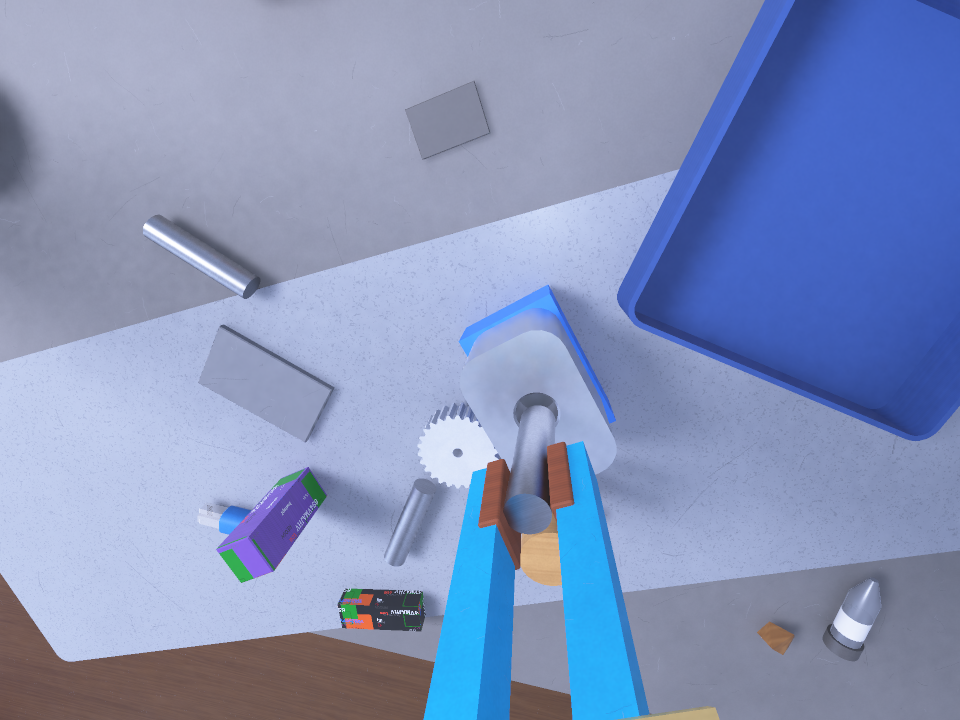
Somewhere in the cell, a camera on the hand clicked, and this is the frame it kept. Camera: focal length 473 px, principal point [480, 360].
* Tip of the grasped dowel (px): [538, 421]
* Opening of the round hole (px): [536, 414]
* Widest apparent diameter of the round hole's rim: 43 px
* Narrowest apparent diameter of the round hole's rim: 38 px
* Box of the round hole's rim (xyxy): [515, 394, 558, 433]
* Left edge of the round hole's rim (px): [515, 414]
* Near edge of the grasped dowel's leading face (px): [537, 405]
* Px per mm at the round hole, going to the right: 2.5

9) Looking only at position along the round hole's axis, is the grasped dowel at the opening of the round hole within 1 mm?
No
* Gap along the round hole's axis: 3.8 mm
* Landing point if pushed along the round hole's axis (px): [538, 416]

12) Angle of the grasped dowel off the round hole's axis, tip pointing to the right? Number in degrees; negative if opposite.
3

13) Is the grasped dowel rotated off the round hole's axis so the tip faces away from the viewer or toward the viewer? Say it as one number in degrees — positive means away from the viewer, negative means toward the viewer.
-1

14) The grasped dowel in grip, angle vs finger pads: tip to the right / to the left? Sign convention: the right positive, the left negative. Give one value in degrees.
3

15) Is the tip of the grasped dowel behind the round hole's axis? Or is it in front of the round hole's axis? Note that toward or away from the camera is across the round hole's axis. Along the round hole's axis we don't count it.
Behind

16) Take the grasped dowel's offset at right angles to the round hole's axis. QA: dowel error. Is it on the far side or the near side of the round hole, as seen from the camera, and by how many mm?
Far side, 1.2 mm
